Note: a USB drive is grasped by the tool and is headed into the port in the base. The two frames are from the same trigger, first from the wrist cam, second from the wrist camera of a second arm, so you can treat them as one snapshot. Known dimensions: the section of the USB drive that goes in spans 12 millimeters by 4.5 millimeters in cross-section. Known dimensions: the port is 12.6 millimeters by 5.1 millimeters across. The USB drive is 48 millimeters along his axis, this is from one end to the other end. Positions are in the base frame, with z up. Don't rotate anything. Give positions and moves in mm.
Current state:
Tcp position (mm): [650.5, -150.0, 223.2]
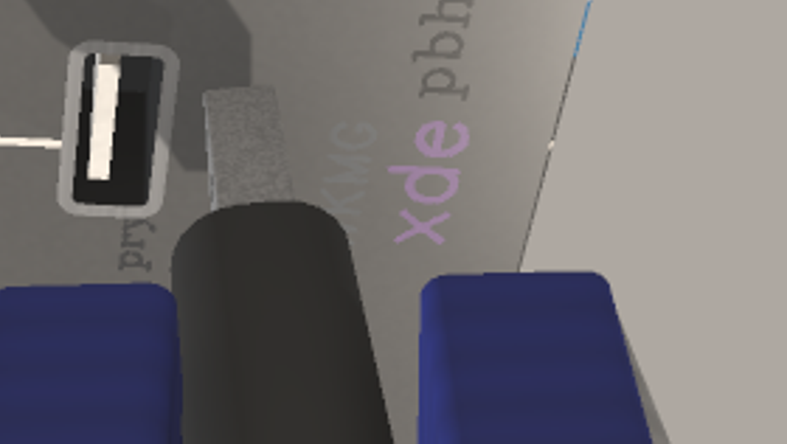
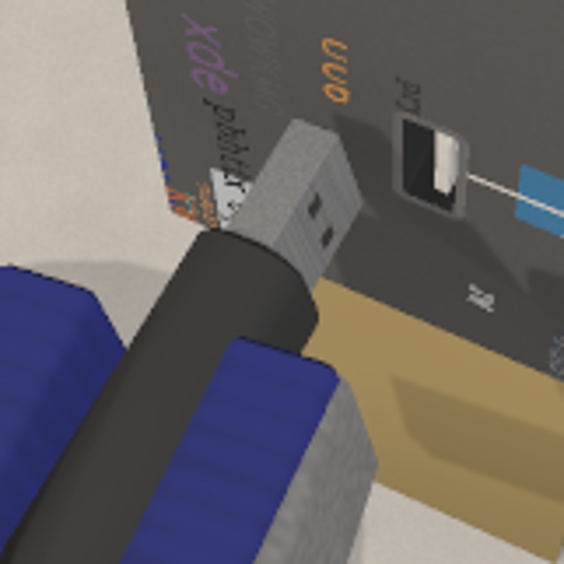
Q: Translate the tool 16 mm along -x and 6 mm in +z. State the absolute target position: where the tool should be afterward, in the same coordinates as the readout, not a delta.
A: [634.5, -150.0, 229.2]
